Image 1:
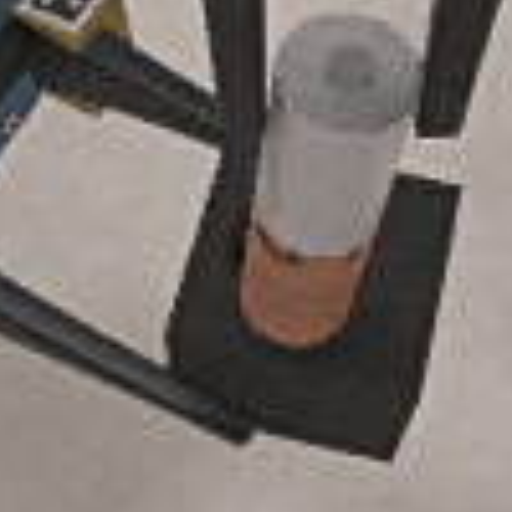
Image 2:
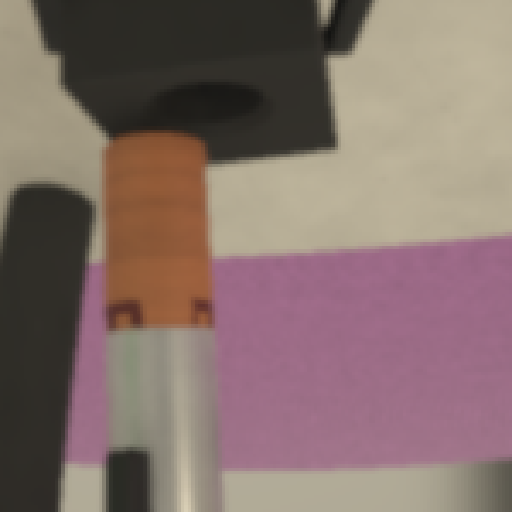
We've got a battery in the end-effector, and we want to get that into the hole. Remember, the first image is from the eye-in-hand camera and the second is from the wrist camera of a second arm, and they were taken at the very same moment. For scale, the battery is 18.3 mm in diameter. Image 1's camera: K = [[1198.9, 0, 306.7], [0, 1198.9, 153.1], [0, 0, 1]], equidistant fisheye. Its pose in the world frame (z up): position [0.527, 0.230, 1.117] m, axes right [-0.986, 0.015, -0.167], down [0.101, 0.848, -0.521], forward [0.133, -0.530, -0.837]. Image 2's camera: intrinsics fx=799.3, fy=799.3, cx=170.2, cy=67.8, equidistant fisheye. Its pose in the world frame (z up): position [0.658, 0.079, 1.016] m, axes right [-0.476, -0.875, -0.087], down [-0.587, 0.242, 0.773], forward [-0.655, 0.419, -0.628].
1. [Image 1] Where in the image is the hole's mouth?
(291, 249)
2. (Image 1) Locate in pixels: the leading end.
(295, 295)
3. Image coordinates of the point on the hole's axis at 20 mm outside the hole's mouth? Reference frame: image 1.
(298, 191)
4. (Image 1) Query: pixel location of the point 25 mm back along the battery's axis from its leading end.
(312, 225)
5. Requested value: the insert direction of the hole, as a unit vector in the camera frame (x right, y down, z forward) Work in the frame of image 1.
[-0.06, 0.53, 0.85]
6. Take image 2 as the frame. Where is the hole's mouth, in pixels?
(208, 111)
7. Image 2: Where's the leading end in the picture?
(153, 149)
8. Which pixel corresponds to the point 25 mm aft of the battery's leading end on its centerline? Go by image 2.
(158, 288)
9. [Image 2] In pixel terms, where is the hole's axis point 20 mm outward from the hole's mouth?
(213, 221)
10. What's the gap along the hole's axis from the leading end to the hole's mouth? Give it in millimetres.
5 mm
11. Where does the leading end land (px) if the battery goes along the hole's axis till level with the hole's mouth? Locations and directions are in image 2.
(153, 125)
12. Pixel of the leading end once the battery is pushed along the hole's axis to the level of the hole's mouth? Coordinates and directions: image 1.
(293, 307)
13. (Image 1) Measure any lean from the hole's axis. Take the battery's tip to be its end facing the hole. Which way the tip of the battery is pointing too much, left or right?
It points too much to the left.
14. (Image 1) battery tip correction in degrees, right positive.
2.7
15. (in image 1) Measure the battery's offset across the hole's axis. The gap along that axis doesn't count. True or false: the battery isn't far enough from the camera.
True
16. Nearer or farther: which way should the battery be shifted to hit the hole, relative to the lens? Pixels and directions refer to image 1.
Farther
